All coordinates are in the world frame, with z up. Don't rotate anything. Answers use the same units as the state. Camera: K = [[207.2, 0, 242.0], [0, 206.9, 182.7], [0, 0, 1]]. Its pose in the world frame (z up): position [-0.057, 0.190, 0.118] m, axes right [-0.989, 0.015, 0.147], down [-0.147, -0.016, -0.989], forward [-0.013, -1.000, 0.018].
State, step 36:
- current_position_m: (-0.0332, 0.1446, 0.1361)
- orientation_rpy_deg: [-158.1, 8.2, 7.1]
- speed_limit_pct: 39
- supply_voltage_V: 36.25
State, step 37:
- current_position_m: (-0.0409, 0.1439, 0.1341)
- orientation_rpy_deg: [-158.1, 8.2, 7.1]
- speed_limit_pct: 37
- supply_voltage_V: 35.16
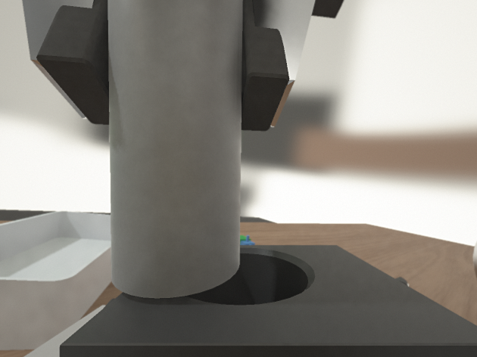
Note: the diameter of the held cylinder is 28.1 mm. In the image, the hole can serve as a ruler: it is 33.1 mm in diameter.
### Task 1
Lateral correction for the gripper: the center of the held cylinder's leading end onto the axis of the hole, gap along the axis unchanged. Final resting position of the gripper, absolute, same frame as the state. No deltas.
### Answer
(-0.0552, 0.1401, 0.1361)
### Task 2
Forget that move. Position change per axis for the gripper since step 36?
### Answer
(-0.0077, -0.0007, -0.0020)
